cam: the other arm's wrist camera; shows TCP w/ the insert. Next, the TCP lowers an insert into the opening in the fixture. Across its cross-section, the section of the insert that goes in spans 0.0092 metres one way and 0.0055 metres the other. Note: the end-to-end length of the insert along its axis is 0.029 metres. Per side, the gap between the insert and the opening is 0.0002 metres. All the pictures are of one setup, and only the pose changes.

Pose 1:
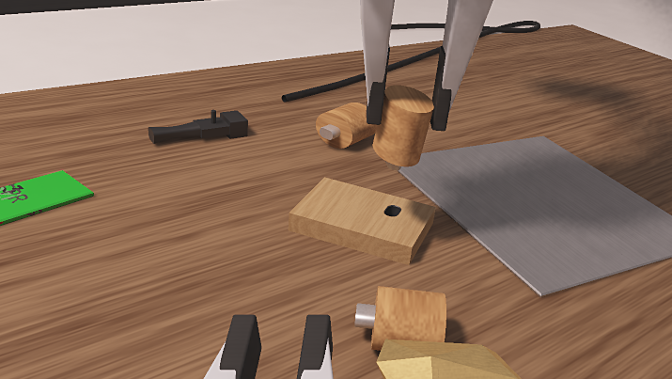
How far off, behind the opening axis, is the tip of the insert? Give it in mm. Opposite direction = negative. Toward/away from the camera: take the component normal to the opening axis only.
-9
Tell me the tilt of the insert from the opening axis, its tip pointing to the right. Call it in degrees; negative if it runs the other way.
-6
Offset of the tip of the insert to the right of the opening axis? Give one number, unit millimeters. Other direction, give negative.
-3
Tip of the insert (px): [392, 165]
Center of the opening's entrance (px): [392, 210]
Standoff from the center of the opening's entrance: 26 mm

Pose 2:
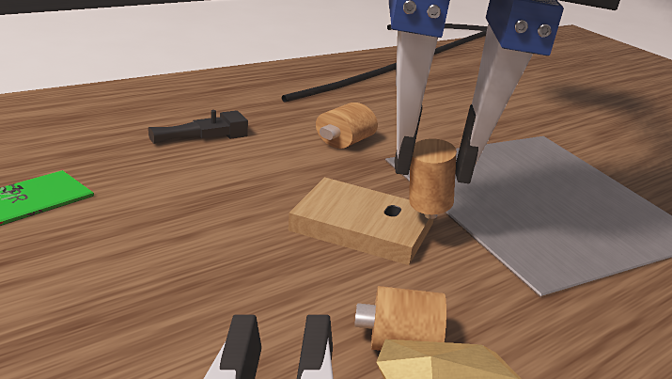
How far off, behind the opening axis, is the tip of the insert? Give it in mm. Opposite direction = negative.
-4
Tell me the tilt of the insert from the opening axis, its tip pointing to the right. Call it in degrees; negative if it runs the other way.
+7
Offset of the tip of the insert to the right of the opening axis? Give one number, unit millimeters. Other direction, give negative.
+16
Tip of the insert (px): [431, 213]
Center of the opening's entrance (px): [392, 210]
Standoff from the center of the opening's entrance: 4 mm

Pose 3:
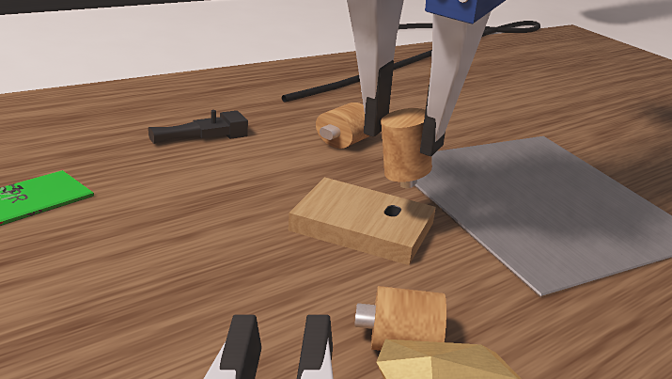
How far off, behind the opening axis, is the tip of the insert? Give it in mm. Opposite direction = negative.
-1
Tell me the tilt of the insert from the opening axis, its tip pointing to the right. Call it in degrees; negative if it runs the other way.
+10
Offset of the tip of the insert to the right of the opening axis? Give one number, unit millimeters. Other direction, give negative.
+5
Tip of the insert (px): [409, 184]
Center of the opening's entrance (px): [392, 210]
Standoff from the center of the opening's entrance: 14 mm

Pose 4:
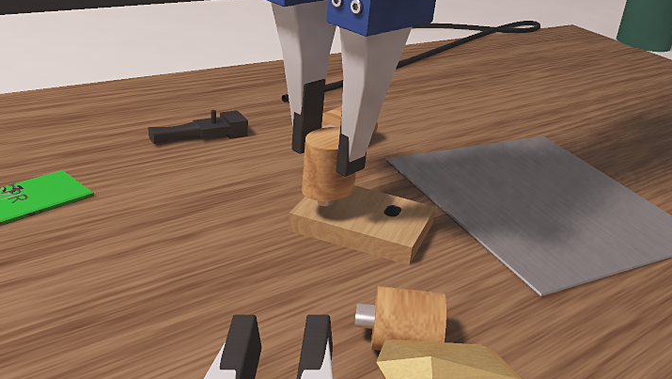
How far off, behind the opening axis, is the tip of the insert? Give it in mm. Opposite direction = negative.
-7
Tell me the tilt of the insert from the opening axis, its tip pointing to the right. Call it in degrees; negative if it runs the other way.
0
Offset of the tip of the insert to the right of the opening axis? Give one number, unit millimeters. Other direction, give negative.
-27
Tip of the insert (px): [327, 201]
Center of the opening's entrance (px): [392, 210]
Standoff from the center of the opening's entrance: 5 mm

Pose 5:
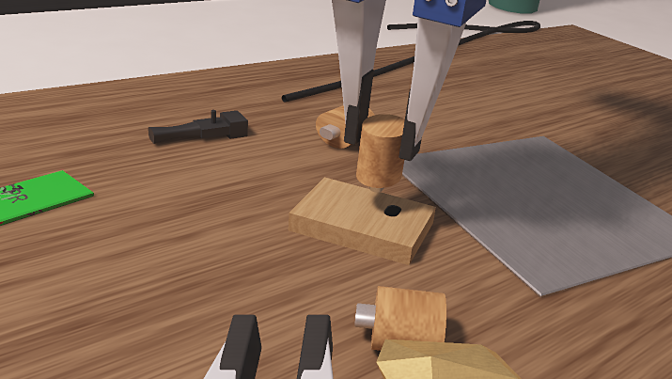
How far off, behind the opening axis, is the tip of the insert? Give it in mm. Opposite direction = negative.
+3
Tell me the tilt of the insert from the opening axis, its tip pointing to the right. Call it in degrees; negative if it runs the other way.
-1
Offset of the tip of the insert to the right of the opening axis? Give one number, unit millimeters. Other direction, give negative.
-8
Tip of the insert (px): [377, 187]
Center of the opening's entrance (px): [392, 210]
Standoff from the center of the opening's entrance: 8 mm

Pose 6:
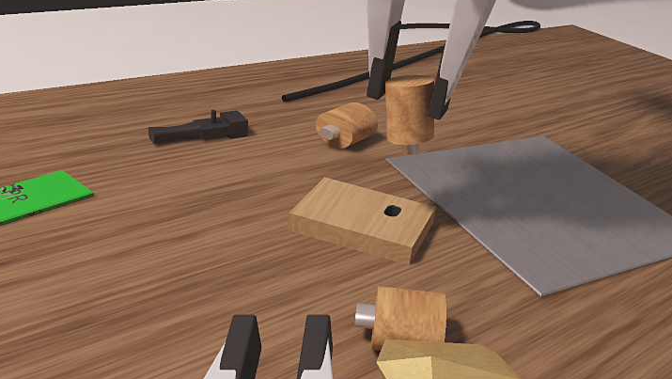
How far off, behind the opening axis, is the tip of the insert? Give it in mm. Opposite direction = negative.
-1
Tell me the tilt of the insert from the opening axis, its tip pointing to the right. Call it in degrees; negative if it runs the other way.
+9
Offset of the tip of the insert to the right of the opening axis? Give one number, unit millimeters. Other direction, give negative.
+4
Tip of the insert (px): [411, 151]
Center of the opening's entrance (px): [392, 210]
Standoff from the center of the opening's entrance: 29 mm

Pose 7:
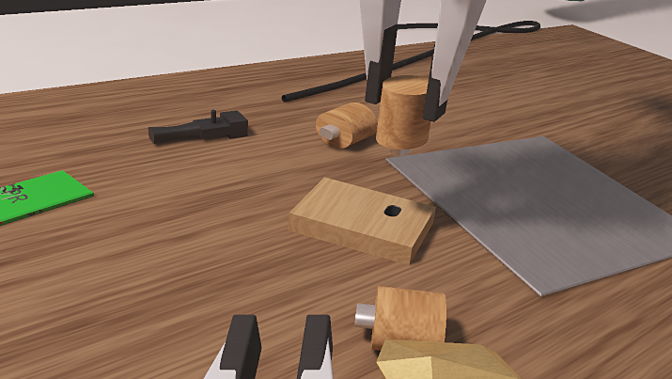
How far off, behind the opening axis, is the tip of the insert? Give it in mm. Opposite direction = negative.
-1
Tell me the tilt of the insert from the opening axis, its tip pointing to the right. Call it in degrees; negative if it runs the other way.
0
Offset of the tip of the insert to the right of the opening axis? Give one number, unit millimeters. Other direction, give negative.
0
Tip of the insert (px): [400, 152]
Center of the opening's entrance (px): [392, 210]
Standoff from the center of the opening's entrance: 28 mm

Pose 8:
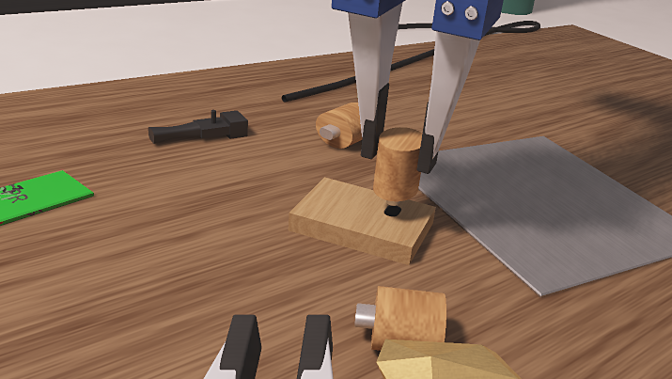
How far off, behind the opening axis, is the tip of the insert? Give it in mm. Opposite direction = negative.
0
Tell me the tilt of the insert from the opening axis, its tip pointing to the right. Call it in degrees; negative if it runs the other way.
0
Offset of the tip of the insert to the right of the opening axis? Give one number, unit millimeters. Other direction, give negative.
0
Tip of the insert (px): [394, 200]
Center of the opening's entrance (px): [392, 210]
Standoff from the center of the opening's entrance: 5 mm
